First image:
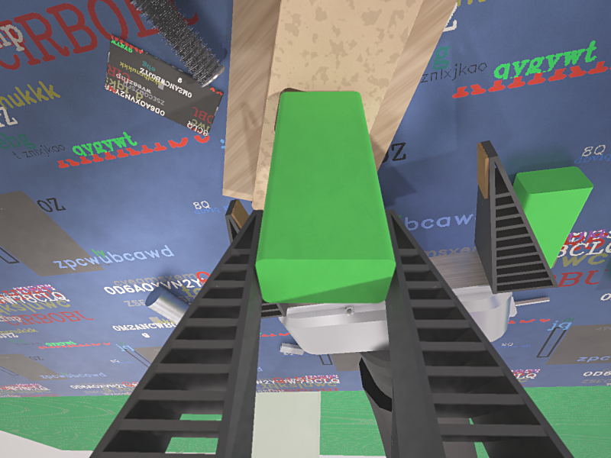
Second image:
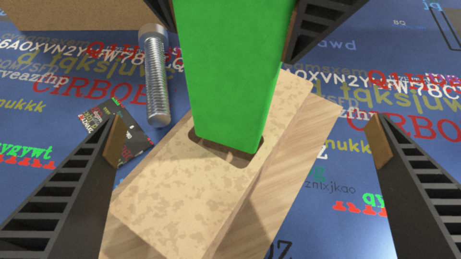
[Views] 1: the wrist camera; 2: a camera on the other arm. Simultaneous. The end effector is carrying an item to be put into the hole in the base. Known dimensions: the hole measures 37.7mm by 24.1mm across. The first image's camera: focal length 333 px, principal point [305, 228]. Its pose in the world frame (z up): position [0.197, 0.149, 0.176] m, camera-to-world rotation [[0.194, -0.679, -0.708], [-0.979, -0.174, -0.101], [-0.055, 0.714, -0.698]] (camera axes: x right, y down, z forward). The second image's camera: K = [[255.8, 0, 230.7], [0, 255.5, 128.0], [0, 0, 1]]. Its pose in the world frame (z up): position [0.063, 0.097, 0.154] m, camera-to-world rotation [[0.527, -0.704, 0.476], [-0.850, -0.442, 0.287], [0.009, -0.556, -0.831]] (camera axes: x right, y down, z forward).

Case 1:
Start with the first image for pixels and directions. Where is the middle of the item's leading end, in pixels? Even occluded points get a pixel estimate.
[320, 114]

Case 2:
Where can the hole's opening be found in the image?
[317, 121]

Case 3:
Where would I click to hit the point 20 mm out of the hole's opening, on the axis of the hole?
[316, 145]

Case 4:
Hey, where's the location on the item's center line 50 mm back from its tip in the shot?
[322, 189]

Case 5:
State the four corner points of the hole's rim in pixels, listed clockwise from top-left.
[281, 85], [366, 106], [349, 152], [272, 135]

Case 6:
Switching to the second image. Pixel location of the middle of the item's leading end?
[230, 129]

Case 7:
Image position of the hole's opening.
[225, 137]

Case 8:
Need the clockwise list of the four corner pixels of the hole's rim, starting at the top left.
[210, 107], [266, 137], [243, 171], [184, 136]

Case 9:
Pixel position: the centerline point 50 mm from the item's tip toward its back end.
[234, 60]

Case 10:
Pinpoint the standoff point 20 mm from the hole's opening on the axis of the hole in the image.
[225, 114]

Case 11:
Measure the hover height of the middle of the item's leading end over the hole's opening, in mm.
2.0 mm

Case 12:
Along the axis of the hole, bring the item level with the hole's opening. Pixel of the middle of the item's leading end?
[230, 131]

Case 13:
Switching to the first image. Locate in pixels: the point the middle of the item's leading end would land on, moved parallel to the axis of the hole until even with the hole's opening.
[320, 112]

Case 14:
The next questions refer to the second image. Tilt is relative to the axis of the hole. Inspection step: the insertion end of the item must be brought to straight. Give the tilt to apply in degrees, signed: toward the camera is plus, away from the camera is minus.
3°

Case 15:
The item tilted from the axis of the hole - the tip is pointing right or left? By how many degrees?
Left, 1°

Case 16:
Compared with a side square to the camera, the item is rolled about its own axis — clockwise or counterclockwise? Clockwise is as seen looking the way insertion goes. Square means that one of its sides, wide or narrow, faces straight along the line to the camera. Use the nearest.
Clockwise

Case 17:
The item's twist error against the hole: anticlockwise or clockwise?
The twist error is anticlockwise.

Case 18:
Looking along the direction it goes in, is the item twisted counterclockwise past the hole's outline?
Yes.

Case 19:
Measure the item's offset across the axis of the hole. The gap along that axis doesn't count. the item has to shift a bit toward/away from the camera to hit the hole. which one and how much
toward, 3.8 mm

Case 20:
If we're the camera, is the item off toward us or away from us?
away from us
